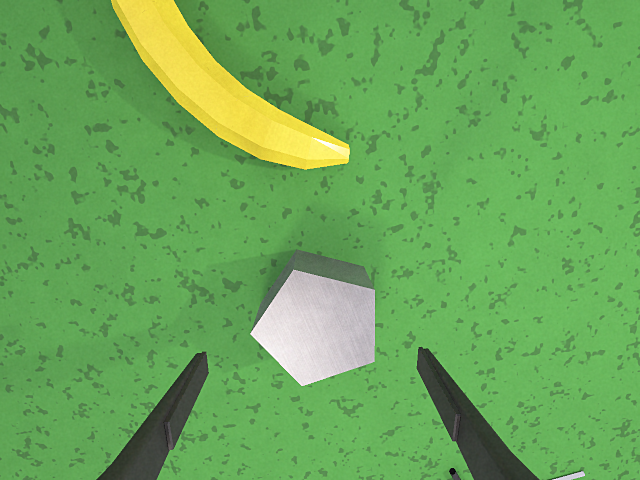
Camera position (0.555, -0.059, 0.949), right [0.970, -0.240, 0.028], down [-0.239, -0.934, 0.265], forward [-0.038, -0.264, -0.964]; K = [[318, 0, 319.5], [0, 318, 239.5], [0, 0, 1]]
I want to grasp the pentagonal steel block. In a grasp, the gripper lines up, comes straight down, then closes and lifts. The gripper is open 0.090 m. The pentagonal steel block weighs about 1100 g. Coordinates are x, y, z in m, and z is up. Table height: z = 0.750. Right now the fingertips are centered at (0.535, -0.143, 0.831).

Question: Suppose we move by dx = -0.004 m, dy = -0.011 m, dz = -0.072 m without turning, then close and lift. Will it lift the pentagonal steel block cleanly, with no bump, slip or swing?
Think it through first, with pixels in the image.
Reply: Open fingertips: (241, 307) and (378, 305)
Their height above the table: 0.009 m
Way in: clear.
The fingers overlap it by 0.029 m from their tips.
Width at the pads: 0.071 m
Once gripped, the pads press on it head-on.
Weight: about 1100 g
Center of mass: (318, 313), 0.004 m horizontally from the middle of where it's gripped
The pads can hold that.
Answer: Yes.
